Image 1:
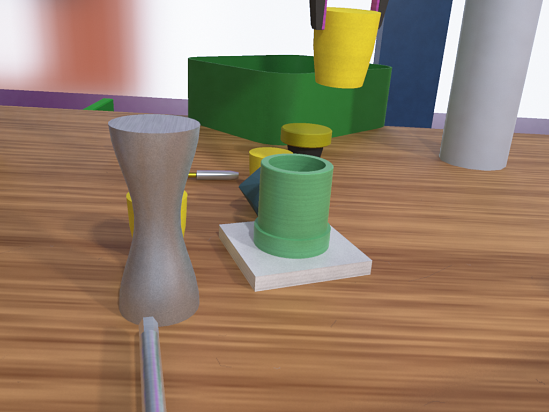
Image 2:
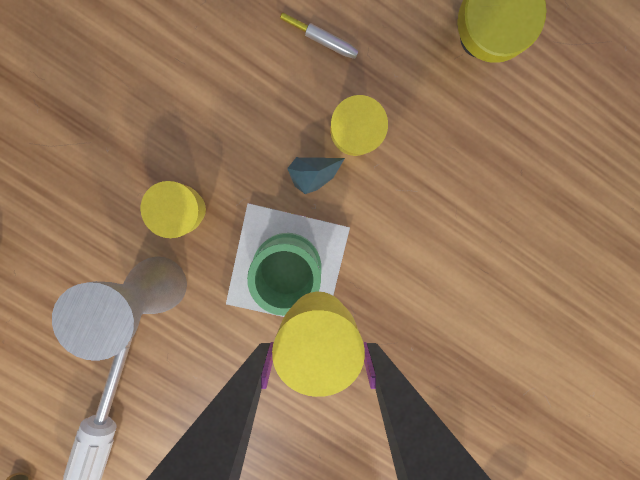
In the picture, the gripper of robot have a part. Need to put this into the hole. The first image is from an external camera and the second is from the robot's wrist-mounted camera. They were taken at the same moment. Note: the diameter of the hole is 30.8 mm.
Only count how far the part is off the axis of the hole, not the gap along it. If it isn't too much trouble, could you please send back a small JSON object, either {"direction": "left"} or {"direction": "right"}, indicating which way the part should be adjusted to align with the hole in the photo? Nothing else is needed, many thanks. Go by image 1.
{"direction": "left"}
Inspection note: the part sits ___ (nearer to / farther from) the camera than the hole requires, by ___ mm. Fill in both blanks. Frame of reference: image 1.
Farther from, 4 mm
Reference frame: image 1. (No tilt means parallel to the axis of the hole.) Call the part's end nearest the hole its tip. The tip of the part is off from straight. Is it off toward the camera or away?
away
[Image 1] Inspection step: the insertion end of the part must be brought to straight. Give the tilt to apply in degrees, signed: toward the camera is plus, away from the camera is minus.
5°
